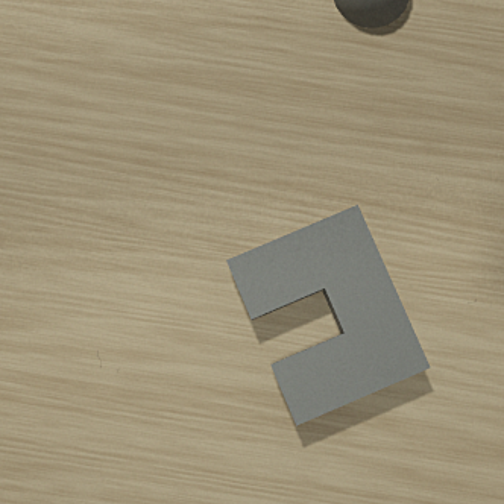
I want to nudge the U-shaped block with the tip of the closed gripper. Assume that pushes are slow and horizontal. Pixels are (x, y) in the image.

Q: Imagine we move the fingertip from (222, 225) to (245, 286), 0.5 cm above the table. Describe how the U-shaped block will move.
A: It slides, and turns counterclockwise by about 20° (seen from above).
